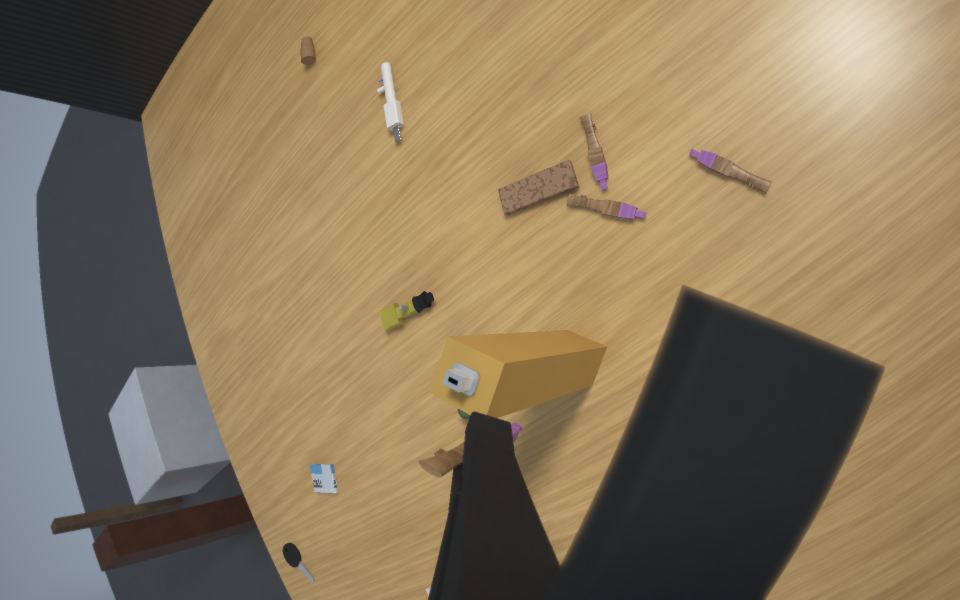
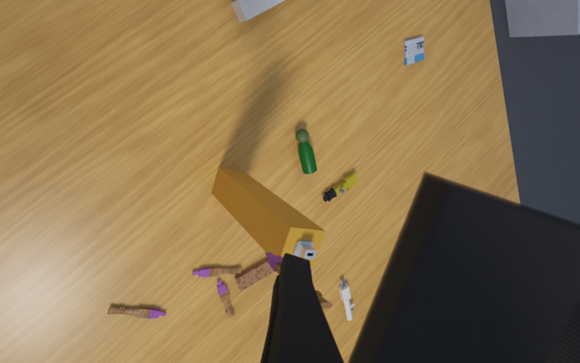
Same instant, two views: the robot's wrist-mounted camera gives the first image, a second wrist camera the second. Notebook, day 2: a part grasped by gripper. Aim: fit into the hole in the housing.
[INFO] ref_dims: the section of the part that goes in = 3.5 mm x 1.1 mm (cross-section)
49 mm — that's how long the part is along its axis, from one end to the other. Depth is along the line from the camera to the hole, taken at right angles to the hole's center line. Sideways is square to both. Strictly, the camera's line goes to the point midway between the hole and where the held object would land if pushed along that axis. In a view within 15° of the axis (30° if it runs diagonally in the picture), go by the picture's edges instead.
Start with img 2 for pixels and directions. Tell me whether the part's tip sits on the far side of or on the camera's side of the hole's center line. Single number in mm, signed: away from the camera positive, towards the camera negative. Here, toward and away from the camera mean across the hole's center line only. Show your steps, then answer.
Img 2: tip at (268, 253), hole at (310, 254)
Img 1: tip at (518, 425), hole at (452, 381)
Let g be the gap along the axis, d the offset away from img 2's camera, and s the offset downward in img 2
s ≈ 15.2 mm
In img 2 it looks -16.6 mm out along the axis: 0.72 g + 0.7 d - 0.04 s = -16.6
In img 1 it looks 18.7 mm across the axis (down is positive): -0.9 d - 0.43 s = 18.7
Solving: g = 5.0 mm, d = -28.0 mm
Answer: -28.0
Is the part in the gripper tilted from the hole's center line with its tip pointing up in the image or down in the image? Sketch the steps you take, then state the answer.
Tip at (268, 253)
30 mm back along its center line: (299, 282)
If it were straight, that would be at (298, 286)
The difference has a component of 3.5 px up in the image
At about 2.31 px/mm, that's 3.5 / 2.31 = 1.5 mm
Its back end leans asin(1.5 / 30) = 3° that way, so its tip points down in the image
Answer: down
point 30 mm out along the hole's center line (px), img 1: (401, 389)
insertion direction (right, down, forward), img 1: [0.51, 0.03, 0.86]
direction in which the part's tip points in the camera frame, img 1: [0.52, -0.03, 0.85]
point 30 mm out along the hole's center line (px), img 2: (342, 283)
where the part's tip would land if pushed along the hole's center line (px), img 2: (264, 249)
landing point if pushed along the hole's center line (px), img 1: (524, 423)
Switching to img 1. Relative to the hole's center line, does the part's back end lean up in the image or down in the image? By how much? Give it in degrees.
3° down
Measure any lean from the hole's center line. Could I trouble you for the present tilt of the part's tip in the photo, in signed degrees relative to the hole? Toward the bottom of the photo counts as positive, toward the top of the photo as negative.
-3°
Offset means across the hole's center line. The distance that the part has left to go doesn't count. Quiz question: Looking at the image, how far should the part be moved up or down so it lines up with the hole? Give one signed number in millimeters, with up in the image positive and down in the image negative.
+21.1 mm
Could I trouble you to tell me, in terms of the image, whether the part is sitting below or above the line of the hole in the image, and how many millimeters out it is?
Below, 21.1 mm
